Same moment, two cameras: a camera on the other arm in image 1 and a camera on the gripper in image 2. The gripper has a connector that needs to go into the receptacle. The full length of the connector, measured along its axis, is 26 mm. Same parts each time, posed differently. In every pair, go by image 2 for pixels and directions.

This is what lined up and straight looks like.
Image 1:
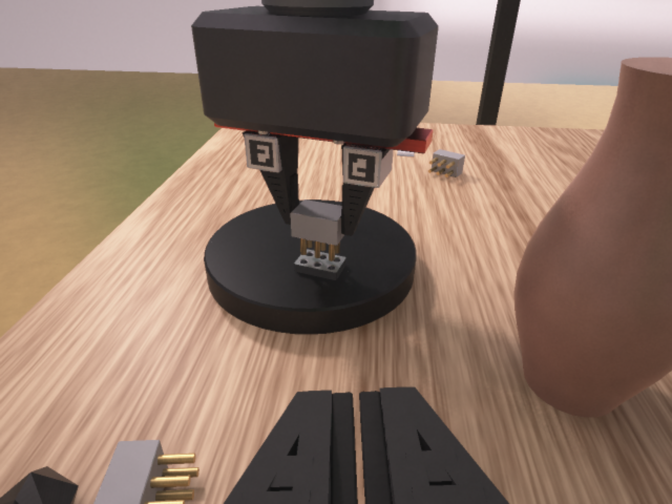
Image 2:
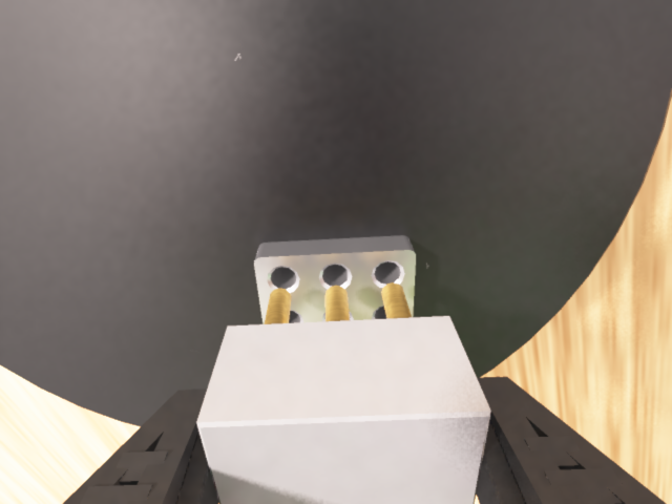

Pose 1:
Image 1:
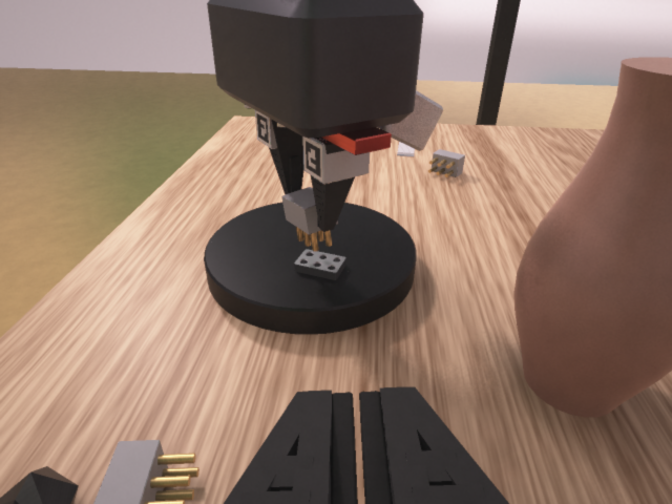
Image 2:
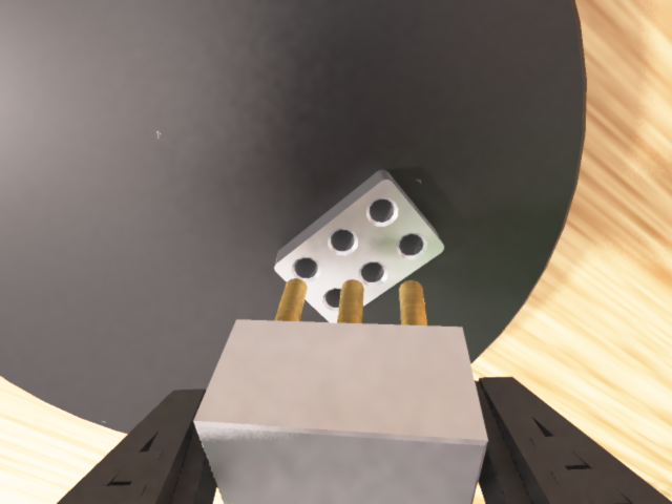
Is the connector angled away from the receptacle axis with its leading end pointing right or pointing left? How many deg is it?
Right, 7 degrees
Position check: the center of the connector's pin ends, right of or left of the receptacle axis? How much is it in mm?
Left, 1.8 mm
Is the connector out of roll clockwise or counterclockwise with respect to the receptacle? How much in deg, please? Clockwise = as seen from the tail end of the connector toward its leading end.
Clockwise, 38 degrees
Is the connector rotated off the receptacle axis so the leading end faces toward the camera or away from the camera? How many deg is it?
Toward, 4 degrees
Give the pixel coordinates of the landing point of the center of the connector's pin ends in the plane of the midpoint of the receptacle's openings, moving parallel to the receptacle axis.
[349, 271]

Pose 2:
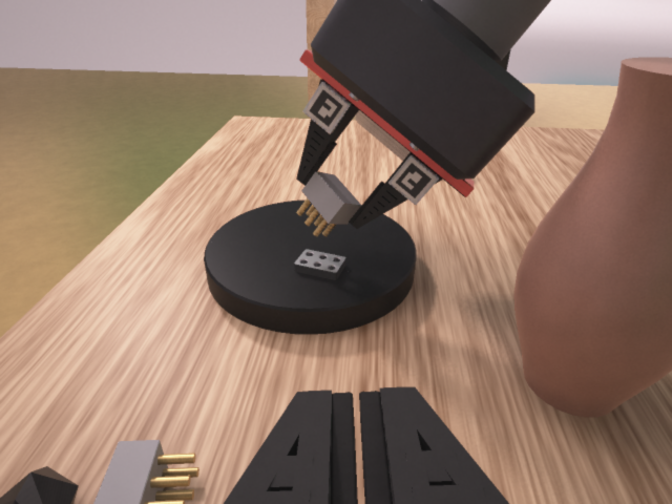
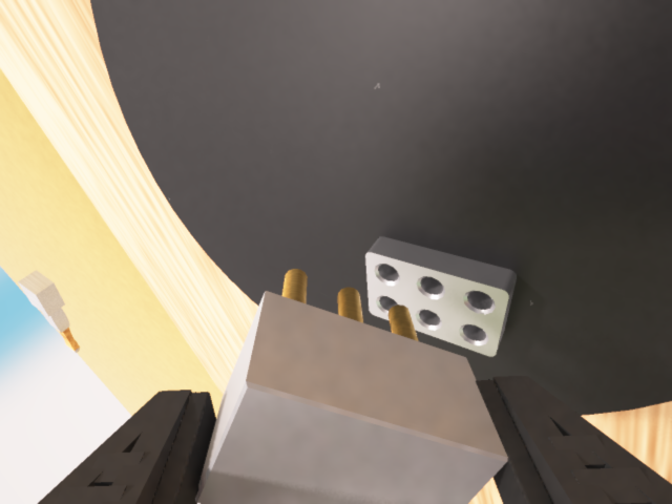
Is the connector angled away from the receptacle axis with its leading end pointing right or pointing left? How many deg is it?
Left, 25 degrees
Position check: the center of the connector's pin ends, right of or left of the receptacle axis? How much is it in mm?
Left, 11.0 mm
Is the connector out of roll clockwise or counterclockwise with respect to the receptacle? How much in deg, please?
Clockwise, 25 degrees
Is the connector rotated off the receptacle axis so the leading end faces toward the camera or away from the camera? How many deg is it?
Away, 25 degrees
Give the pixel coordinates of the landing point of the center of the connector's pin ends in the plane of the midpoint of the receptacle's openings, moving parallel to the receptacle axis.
[384, 253]

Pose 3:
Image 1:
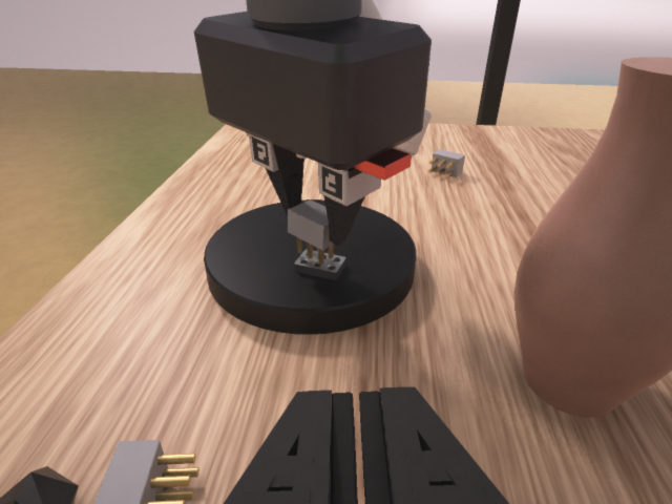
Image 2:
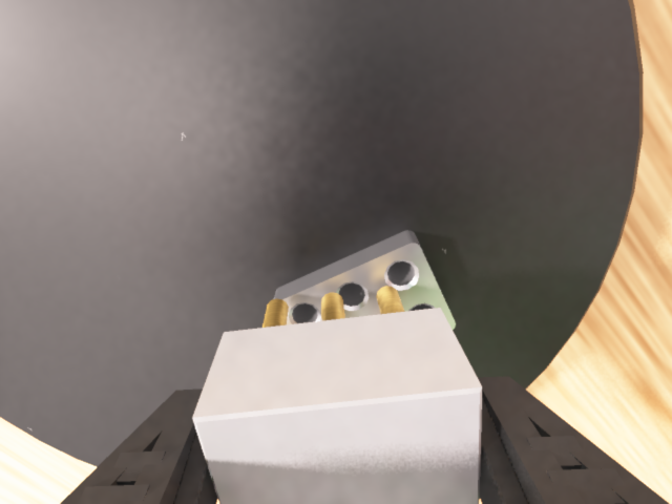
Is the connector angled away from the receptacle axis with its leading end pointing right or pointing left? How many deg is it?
Left, 3 degrees
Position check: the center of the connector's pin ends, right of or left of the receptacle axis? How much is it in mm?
Left, 4.2 mm
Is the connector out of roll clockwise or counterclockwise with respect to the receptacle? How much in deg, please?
Clockwise, 20 degrees
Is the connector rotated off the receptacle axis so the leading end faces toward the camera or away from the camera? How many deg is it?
Away, 1 degree
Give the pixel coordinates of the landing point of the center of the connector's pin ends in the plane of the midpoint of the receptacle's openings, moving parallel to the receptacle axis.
[335, 317]

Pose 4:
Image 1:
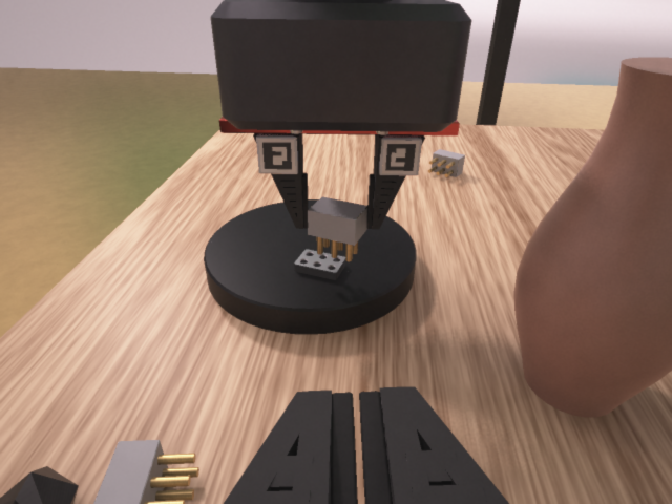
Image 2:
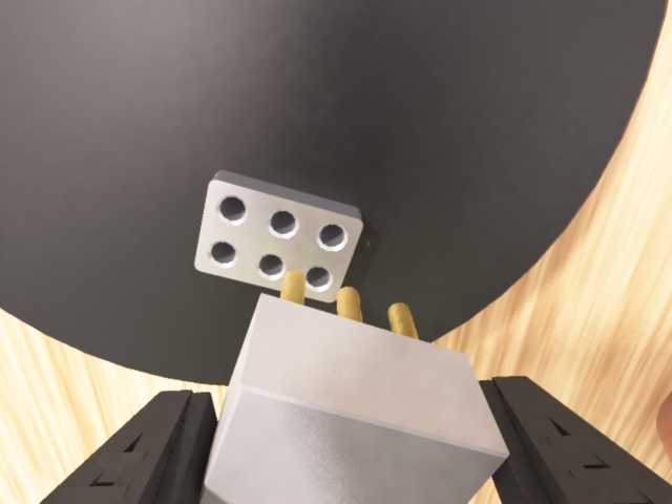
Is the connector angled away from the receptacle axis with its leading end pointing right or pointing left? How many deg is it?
0 degrees
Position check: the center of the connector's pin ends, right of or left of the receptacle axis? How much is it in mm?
Right, 10.0 mm
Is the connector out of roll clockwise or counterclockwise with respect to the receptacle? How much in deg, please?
Clockwise, 3 degrees
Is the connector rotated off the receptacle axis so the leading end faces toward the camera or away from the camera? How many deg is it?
0 degrees
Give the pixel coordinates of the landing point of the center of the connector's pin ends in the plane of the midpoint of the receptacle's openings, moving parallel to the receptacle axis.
[335, 282]
